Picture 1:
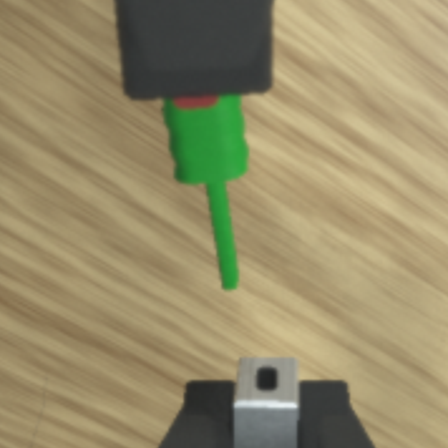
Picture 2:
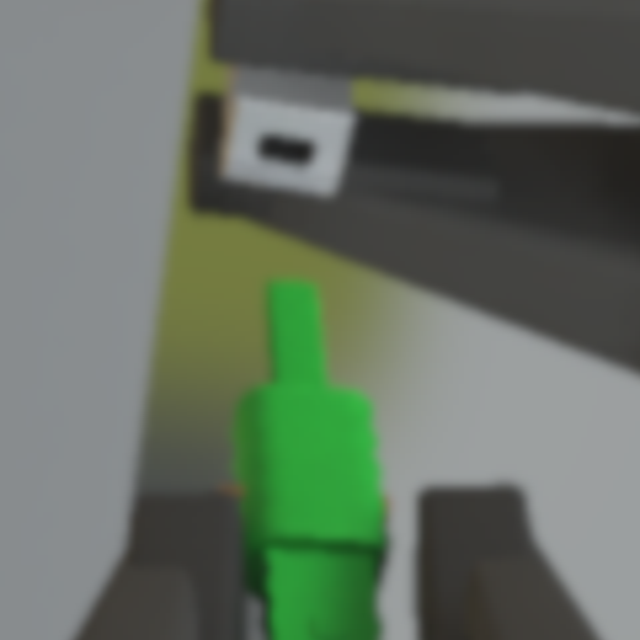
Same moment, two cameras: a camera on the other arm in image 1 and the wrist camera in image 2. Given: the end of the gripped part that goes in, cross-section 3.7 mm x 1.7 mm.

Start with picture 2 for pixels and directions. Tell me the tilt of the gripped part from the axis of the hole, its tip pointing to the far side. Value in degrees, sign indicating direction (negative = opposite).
-7
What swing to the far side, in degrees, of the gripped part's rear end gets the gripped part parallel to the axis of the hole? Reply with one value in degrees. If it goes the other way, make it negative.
-7
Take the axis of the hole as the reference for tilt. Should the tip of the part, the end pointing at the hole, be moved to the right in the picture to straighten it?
Yes
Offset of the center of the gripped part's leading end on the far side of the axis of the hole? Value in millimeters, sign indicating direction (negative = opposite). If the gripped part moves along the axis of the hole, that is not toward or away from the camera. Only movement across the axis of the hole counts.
+4
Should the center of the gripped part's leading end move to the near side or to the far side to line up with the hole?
Near side
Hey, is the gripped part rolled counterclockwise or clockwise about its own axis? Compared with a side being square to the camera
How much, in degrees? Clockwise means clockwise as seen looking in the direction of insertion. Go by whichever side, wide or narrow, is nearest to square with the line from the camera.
Hard to tell from this view: probably between 38° clockwise and 9° clockwise. I'd look again from closer, or from another side.
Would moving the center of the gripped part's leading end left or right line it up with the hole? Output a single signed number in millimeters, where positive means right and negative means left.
0
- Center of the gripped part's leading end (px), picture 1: (230,280)
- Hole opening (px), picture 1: (267,378)
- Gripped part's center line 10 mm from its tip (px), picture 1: (217,194)
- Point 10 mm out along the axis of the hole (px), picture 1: (267,303)
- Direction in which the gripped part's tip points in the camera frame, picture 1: [0.10, 0.82, 0.56]
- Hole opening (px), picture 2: (286,150)
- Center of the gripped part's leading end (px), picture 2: (290,288)
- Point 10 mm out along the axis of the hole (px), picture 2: (286,218)
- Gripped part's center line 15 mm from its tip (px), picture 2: (303,440)
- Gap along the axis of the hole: 13 mm
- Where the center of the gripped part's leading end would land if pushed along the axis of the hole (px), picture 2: (289,194)
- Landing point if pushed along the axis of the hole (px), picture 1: (233,383)
